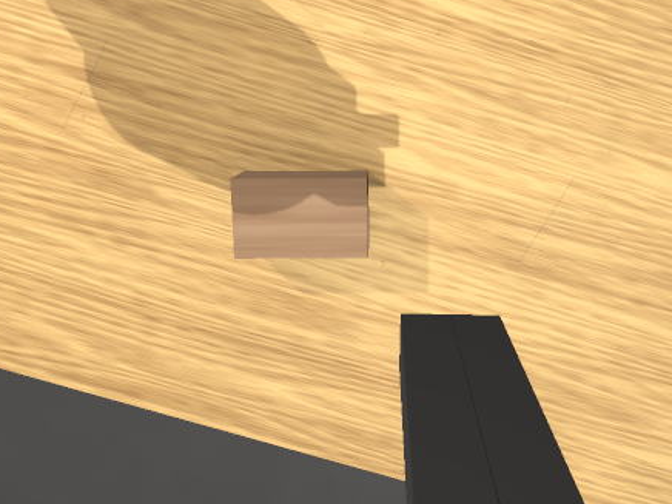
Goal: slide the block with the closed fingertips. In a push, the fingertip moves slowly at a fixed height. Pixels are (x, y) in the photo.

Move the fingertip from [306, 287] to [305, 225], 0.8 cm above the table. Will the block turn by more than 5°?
No.
